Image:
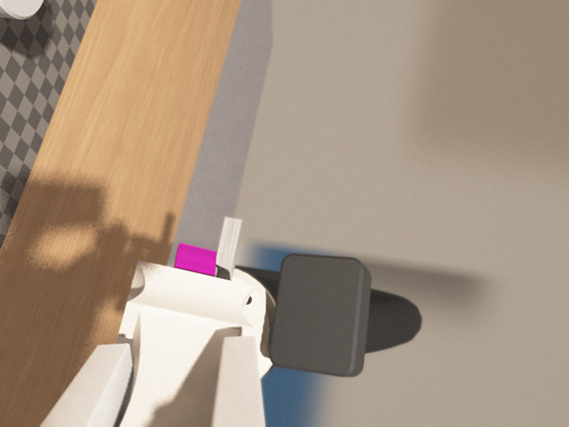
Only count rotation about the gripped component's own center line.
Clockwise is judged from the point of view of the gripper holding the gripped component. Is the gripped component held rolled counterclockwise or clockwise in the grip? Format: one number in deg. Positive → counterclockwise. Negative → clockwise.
-22
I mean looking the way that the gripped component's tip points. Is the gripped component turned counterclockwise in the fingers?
no
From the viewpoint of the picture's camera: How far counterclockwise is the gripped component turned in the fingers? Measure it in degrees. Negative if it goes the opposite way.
-22
